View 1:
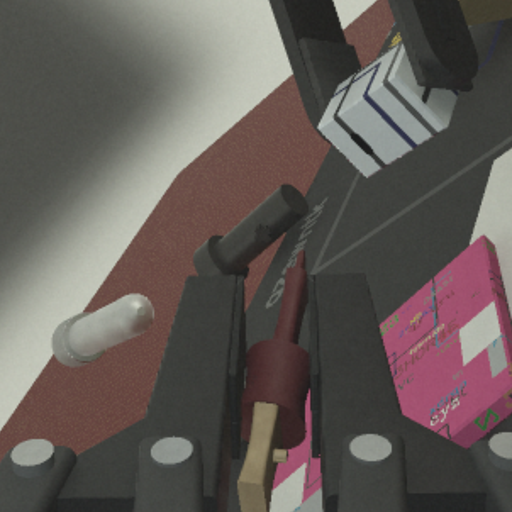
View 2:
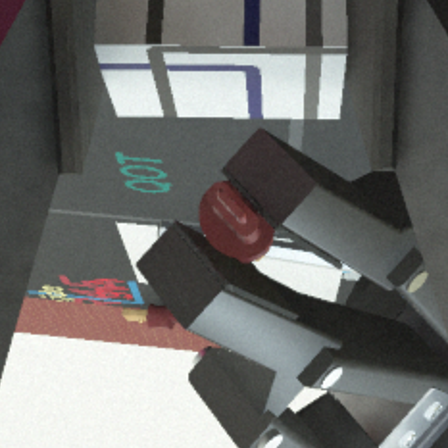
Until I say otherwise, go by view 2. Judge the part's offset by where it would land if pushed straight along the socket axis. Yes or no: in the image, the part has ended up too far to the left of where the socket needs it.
No
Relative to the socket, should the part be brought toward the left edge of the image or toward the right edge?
It should be brought toward the left edge.
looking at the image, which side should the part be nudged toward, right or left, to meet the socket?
left
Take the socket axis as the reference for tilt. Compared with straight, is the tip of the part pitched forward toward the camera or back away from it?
The tip is pitched forward toward the camera.
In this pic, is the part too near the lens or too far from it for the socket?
Too near
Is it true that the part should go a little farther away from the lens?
Yes
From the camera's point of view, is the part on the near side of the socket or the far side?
The near side.
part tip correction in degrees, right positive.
2
